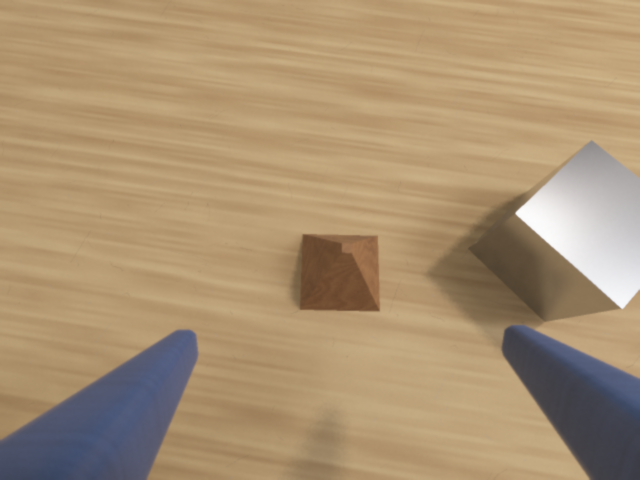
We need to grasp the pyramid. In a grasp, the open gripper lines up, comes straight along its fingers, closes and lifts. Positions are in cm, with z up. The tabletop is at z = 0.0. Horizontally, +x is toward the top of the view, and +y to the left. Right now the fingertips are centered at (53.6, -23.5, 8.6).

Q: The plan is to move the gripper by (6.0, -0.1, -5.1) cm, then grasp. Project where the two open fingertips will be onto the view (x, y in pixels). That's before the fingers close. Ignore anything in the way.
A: (245, 210) and (433, 209)

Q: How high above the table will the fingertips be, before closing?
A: 3.6 cm

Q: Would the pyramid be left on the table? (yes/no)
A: yes
